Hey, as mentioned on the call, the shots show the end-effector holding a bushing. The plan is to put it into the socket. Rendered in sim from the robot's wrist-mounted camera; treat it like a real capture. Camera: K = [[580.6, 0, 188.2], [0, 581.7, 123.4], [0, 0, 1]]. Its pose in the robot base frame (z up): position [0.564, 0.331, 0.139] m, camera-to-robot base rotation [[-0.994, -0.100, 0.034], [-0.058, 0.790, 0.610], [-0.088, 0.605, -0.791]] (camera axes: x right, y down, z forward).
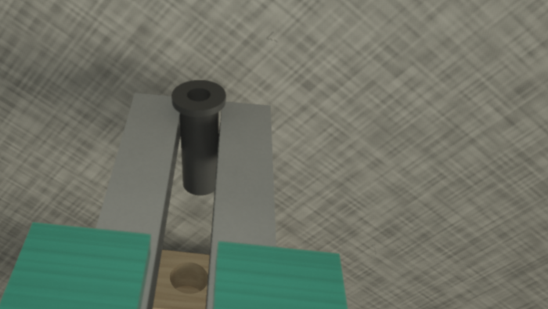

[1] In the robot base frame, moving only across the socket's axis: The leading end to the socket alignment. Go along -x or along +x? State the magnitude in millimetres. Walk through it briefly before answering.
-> Move right ≈ -0.8 mm, along [-1.00, 0.00, -0.01]
Move to the far side ≈ -0.5 mm, along [0.01, 0.00, -1.00]
x: -0.8 × -1.0 + -0.5 × 0.01 = 0.8 mm
Answer: 0.8 mm +x

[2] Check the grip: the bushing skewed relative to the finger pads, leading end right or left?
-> Right

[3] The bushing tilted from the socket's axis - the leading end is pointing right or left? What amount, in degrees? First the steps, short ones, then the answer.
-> Leading end at [200, 183]
30 mm back along its center line: [198, 98]
If it were straight, that would be at [208, 99]
The difference has a component of 10.0 px left
At about 3.82 px/mm, that's 10.0 / 3.82 = 2.6 mm
Its tail end leans asin(2.6 / 30) = 5° that way, so its leading end points right
Answer: 5 degrees right

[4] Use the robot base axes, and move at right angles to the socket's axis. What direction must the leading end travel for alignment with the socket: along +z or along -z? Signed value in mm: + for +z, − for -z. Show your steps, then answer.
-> Move right ≈ -0.8 mm, along [-1.00, 0.00, -0.01]
Move to the far side ≈ -0.5 mm, along [0.01, 0.00, -1.00]
z: -0.8 × -0.01 + -0.5 × -1.0 = 0.5 mm
Answer: 0.5

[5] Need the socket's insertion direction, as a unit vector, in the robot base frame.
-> [0.00, 1.00, 0.00]

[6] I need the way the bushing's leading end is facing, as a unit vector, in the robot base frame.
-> [-0.09, 1.00, 0.00]
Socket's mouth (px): [189, 277]
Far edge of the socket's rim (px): [190, 262]
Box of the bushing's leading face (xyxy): [182, 171, 218, 195]
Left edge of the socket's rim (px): [169, 275]
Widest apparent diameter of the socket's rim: 39 px
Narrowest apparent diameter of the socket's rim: 31 px
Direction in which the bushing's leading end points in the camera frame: [0.03, 0.80, 0.60]
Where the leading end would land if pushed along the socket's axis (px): [191, 276]
